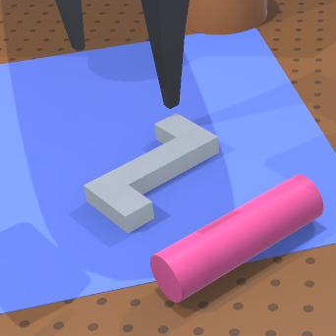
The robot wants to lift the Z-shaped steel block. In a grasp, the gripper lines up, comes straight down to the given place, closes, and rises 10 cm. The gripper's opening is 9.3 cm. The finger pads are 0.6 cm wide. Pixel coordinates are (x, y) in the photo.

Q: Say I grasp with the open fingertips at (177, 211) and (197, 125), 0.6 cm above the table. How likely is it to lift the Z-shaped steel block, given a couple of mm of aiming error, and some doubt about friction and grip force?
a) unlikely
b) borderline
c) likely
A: a
